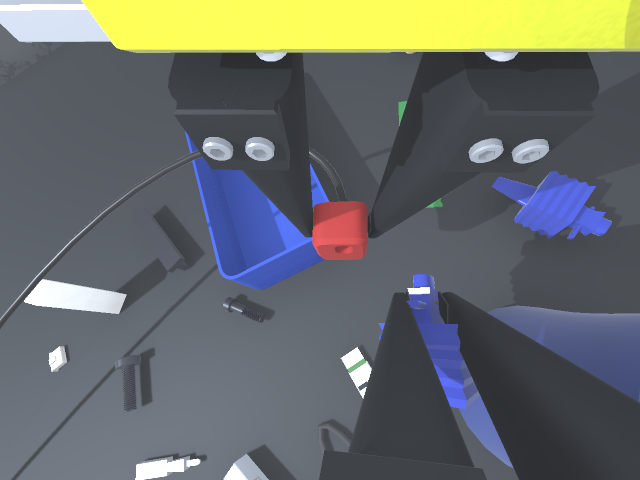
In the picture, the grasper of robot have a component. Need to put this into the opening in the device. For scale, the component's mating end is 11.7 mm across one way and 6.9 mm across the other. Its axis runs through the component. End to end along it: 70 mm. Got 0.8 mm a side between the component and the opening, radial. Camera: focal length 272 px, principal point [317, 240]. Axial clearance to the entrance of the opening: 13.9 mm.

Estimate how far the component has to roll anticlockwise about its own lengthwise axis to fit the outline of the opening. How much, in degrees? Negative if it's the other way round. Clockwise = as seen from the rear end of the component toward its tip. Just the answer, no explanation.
-30
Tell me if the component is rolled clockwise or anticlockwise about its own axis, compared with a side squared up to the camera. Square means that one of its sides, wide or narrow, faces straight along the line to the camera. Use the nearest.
Anticlockwise
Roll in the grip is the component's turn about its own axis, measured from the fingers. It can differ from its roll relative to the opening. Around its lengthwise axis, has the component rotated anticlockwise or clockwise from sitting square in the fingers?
Anticlockwise
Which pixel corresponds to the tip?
[423, 276]
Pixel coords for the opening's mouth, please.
[343, 249]
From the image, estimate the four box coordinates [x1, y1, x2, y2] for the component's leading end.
[413, 274, 433, 278]
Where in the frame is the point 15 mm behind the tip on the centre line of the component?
[426, 312]
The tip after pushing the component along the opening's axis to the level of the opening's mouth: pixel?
[420, 245]
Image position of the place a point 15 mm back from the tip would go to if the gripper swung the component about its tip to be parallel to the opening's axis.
[426, 312]
